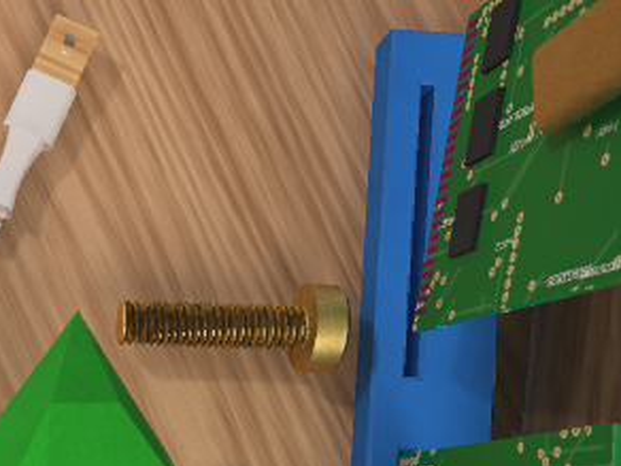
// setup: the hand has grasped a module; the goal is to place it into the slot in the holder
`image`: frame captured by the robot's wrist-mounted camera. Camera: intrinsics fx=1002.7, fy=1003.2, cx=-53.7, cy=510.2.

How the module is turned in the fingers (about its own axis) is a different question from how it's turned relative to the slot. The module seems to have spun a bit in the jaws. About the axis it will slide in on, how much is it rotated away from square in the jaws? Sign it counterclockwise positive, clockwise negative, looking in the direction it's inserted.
-10°
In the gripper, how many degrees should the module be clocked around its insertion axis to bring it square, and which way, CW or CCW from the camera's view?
10° CCW
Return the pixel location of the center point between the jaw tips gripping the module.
(570, 95)
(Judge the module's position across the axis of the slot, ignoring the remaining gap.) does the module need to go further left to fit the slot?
no
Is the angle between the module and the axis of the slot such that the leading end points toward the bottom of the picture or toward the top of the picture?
up
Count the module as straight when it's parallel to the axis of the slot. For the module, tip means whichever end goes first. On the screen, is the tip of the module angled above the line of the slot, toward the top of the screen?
Yes
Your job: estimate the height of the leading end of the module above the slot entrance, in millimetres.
13
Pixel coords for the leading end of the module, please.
(444, 176)
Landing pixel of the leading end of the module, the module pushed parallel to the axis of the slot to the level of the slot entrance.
(408, 201)
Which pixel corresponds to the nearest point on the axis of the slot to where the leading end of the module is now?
(458, 206)
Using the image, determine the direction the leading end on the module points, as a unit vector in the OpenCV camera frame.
[0.00, -0.06, 1.00]
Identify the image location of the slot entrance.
(421, 229)
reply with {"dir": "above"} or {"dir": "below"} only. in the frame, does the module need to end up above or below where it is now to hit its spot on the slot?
{"dir": "below"}
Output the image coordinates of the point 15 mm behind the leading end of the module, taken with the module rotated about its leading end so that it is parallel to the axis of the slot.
(494, 141)
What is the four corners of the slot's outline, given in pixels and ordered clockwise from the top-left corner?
(423, 83), (436, 84), (419, 376), (405, 375)
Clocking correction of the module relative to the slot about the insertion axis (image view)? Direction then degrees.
CCW 5 deg
